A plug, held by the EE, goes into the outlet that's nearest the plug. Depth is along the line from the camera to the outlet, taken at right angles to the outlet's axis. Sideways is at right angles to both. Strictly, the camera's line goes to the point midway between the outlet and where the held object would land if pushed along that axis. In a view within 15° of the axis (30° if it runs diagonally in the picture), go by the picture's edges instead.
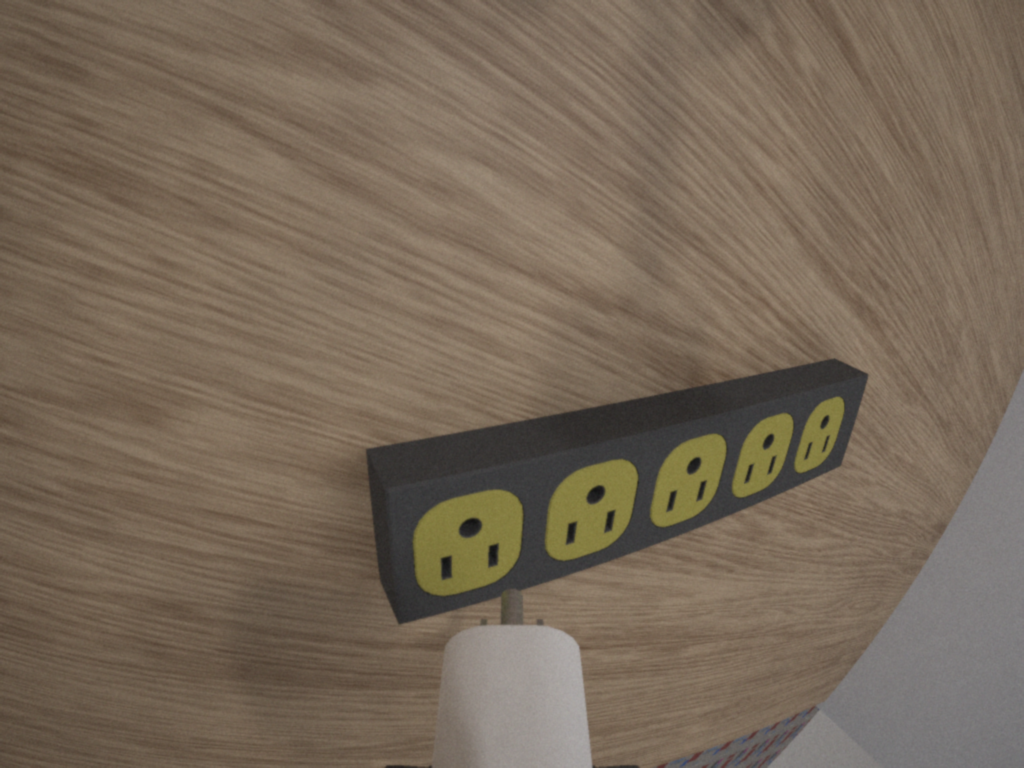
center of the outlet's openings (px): [470, 546]
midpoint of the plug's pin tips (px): [511, 612]
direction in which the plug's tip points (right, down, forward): [0.00, -0.41, 0.91]
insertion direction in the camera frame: [-0.44, -0.38, 0.81]
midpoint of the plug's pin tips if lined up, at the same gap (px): [505, 600]
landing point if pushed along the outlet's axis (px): [476, 559]
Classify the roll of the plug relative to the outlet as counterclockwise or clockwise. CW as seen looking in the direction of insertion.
counterclockwise
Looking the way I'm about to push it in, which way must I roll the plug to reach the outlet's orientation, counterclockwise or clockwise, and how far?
Clockwise, 3°.
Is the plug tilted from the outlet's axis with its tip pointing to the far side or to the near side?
far side
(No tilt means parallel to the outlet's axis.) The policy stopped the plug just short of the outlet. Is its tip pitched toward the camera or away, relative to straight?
Its tip is pitched away from the camera.
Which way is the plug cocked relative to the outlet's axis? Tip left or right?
right
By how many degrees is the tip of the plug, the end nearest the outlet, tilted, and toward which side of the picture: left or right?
24° to the right
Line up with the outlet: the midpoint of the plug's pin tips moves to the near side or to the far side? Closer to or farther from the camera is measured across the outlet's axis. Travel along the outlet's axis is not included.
near side
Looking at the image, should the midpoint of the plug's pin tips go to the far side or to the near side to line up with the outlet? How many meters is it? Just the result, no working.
near side, 0.0051 m
